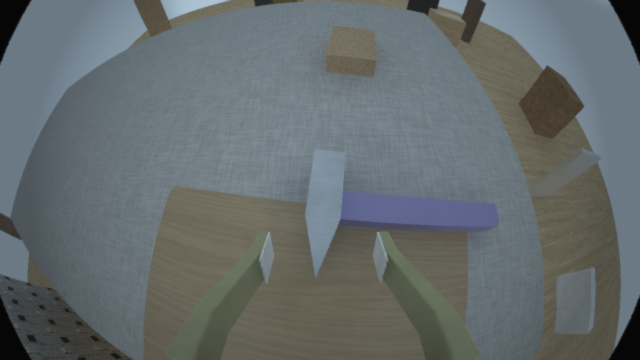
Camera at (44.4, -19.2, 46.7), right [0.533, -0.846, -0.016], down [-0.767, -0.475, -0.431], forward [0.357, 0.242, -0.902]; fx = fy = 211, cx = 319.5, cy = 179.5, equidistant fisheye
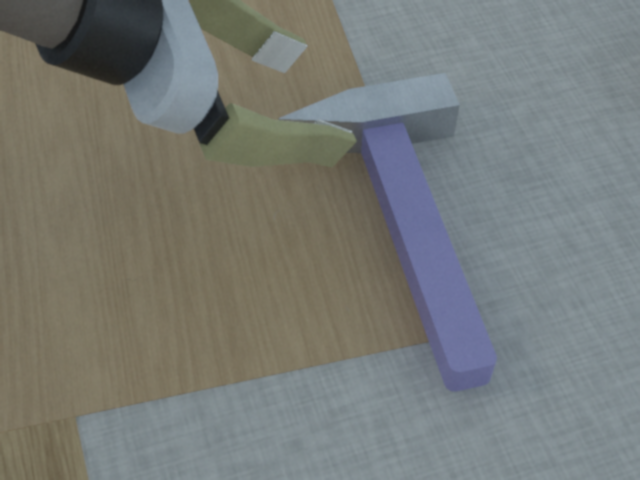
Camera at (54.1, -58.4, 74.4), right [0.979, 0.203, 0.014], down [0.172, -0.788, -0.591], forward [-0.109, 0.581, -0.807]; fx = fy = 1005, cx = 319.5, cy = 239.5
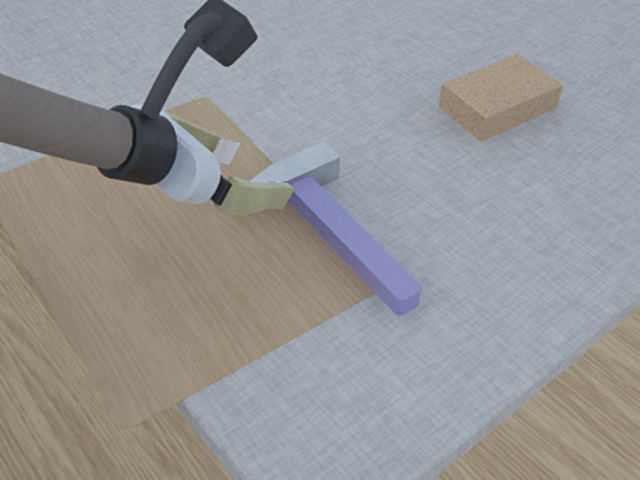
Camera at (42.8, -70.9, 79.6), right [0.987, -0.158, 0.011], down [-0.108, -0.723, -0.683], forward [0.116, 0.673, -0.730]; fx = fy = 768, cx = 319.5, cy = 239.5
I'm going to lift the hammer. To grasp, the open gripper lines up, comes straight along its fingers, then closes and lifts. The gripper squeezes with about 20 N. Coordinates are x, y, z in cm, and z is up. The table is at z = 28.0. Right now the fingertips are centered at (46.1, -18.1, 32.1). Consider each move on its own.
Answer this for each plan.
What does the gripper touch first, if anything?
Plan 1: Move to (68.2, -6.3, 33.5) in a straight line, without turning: Nothing
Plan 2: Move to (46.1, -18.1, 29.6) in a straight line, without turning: Nothing
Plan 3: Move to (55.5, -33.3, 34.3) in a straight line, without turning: Nothing
